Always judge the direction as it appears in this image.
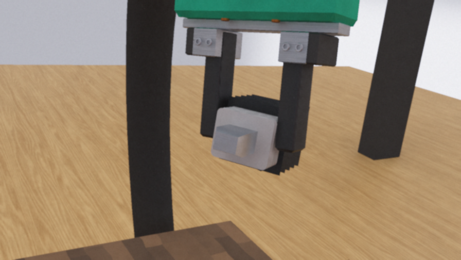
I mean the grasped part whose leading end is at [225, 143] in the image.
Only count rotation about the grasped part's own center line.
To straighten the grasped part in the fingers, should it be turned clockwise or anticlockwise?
anticlockwise
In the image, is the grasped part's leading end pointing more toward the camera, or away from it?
toward
